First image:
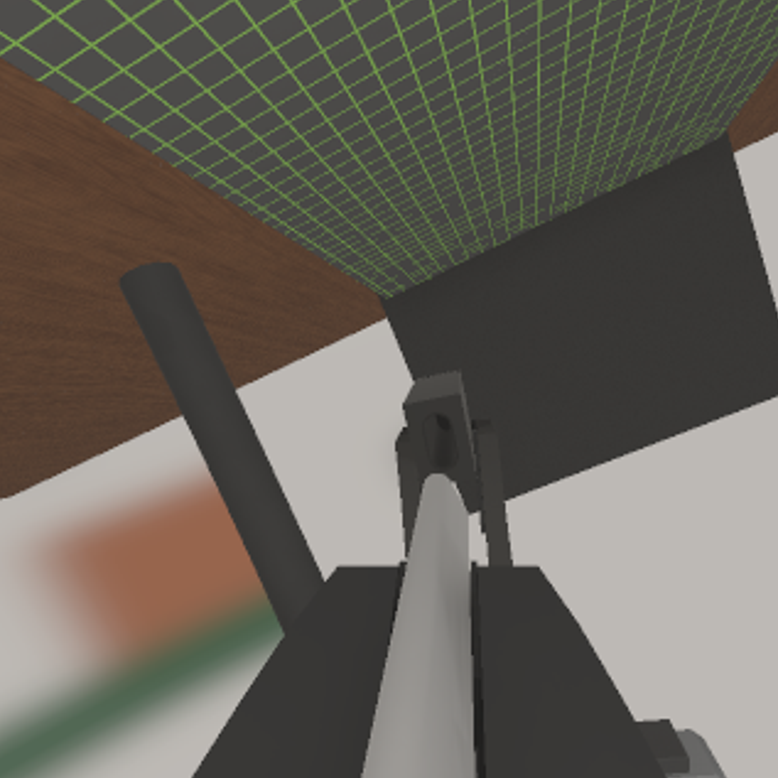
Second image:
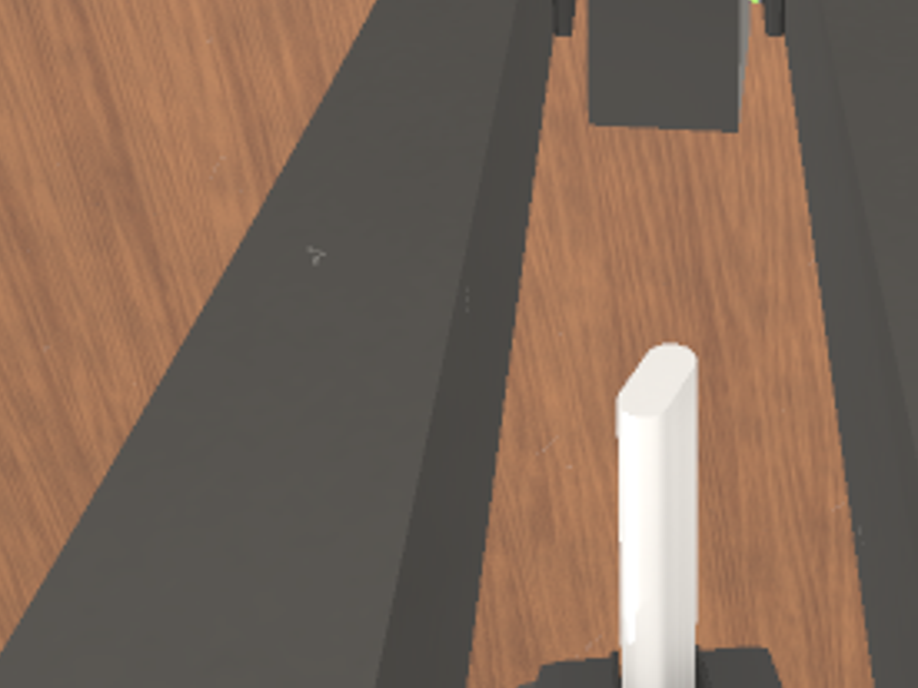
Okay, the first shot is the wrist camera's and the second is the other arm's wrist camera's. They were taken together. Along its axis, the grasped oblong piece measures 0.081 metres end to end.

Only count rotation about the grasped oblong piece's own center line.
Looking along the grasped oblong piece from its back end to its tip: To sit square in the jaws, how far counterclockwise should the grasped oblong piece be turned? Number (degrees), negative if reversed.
-29

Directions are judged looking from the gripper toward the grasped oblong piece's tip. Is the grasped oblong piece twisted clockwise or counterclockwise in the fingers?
Counterclockwise

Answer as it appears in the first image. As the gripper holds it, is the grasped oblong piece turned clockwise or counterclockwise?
Counterclockwise

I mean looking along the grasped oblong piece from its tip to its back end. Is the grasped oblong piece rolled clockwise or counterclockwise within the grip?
Clockwise
